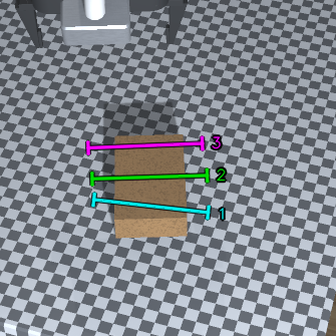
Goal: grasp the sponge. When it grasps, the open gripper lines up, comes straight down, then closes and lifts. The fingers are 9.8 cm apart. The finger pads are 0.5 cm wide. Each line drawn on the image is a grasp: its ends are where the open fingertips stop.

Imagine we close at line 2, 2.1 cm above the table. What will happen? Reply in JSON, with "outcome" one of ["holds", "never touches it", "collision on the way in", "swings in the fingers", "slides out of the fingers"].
{"outcome": "holds"}
